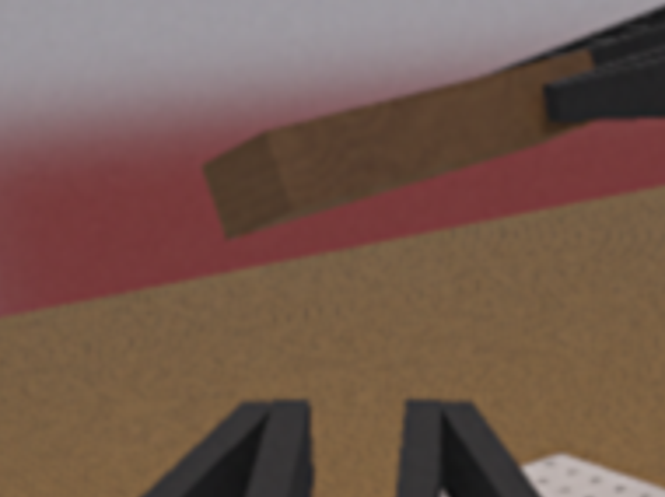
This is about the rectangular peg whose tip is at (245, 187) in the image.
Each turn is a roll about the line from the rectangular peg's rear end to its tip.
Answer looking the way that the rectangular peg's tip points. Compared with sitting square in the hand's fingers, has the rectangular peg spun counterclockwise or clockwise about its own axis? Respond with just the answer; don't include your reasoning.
clockwise

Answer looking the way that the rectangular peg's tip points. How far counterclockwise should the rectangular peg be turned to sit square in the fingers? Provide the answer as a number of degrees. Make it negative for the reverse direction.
16
